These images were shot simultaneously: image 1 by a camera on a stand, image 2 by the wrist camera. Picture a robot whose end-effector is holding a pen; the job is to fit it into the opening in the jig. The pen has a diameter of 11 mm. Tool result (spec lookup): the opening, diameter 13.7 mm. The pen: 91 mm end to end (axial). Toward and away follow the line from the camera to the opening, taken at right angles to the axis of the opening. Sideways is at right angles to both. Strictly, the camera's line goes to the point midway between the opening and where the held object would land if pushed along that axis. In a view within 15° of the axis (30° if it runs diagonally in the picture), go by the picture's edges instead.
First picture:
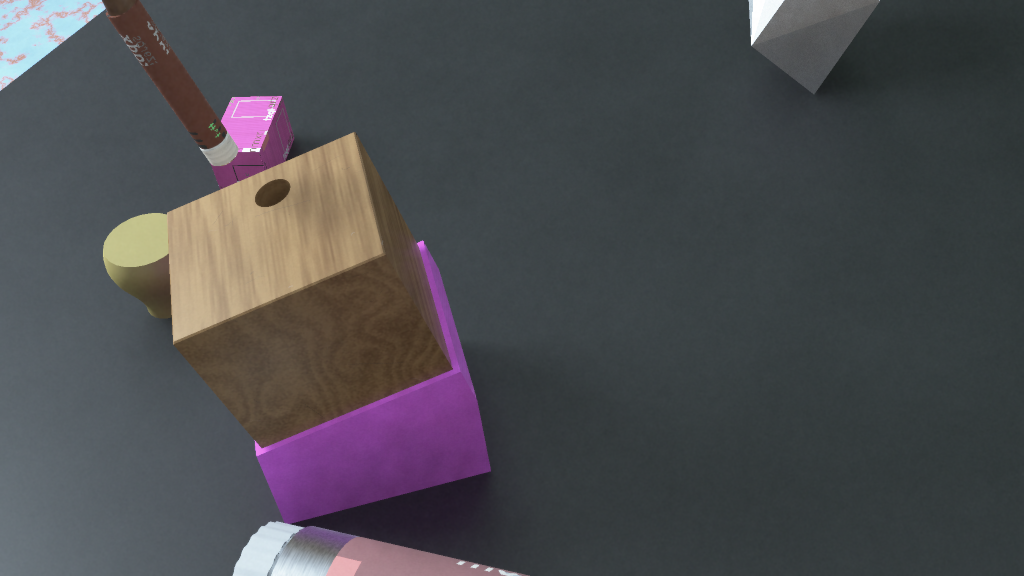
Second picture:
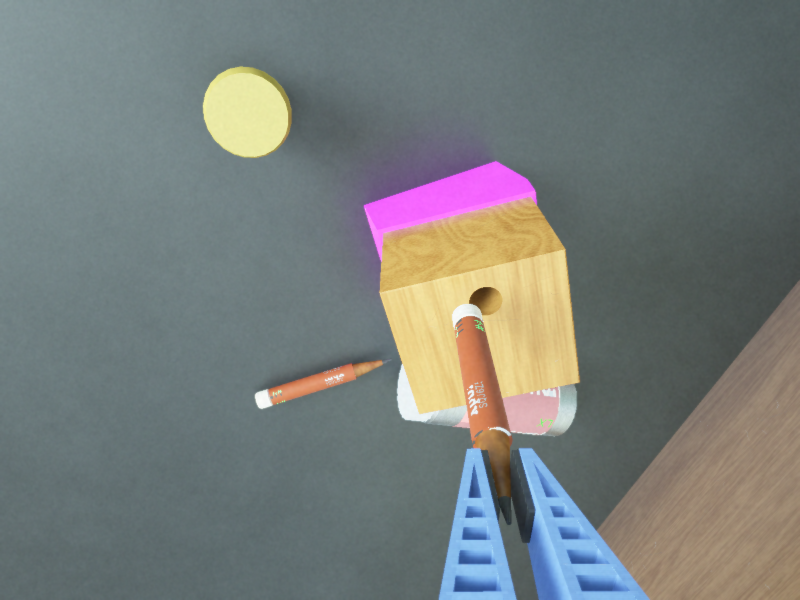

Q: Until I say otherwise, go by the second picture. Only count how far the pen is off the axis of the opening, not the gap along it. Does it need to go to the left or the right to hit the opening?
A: right

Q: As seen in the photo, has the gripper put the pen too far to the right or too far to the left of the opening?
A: It has put it too far to the left.

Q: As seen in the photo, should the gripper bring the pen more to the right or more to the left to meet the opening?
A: It should bring it more to the right.

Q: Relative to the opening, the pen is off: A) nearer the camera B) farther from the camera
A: A
